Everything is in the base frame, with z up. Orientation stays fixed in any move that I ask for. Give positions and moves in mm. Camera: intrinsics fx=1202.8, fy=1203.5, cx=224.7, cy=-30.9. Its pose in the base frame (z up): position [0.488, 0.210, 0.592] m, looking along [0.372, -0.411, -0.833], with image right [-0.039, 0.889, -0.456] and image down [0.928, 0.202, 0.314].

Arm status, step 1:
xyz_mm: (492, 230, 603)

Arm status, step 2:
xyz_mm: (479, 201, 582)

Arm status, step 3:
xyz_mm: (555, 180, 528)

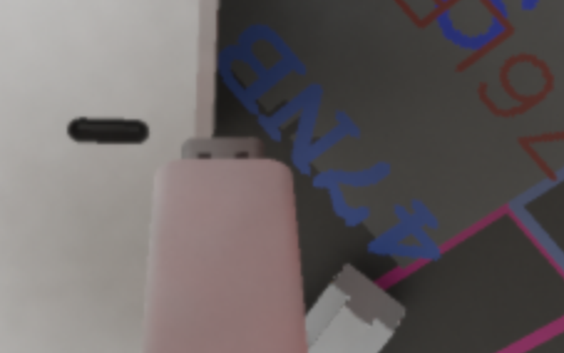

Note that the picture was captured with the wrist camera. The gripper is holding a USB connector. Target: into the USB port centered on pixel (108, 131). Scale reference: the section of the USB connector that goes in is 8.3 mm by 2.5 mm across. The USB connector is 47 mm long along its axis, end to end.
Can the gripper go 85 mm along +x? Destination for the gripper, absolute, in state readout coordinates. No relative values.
(640, 180, 528)
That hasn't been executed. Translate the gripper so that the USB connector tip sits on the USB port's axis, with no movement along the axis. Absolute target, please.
(559, 169, 534)
